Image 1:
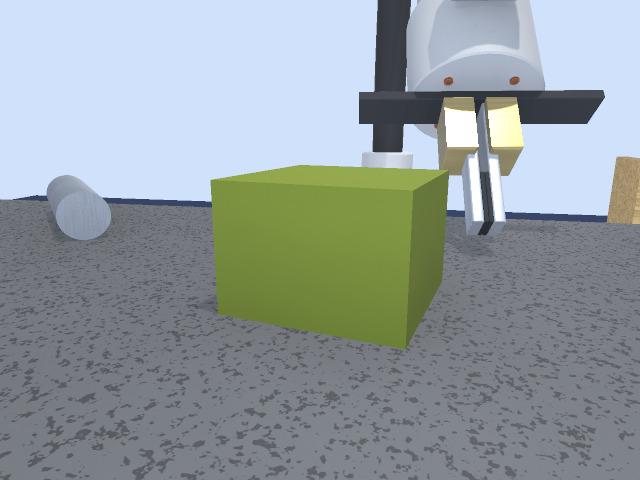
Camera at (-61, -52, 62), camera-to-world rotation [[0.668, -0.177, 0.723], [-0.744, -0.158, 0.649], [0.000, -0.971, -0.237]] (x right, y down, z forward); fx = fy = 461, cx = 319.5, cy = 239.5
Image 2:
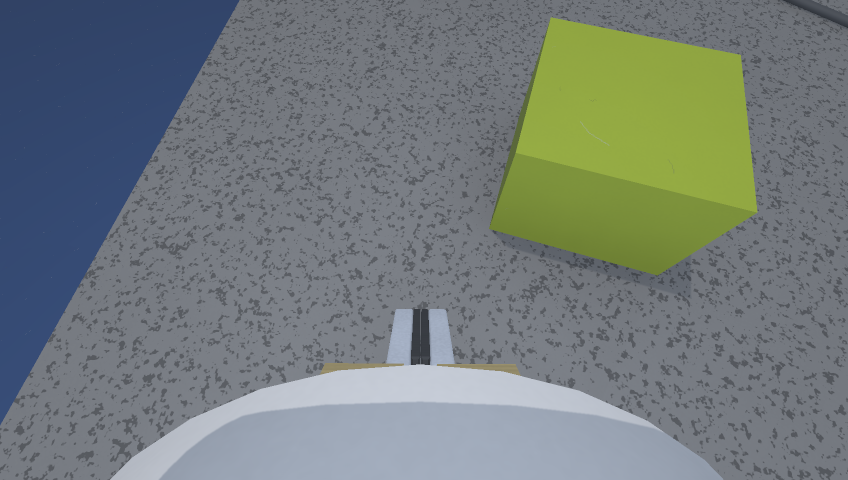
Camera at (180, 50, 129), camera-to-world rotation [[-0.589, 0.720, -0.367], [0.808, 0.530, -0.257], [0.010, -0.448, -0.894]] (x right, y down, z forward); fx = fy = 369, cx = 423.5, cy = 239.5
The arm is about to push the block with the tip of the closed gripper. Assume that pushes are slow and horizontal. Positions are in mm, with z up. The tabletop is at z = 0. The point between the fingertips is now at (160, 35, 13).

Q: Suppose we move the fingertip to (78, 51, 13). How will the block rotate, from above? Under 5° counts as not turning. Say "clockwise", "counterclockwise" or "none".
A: none

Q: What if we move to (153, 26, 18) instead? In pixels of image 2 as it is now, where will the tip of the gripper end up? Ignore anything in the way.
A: (409, 295)

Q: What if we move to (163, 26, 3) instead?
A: (392, 330)

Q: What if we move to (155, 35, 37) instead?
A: (428, 297)

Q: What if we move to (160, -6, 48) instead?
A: (291, 205)
